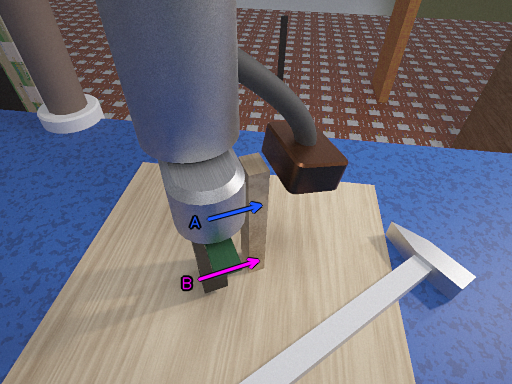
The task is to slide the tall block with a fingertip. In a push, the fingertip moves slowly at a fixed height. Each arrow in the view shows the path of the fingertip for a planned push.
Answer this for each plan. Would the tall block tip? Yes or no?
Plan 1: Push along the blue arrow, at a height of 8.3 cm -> Yes
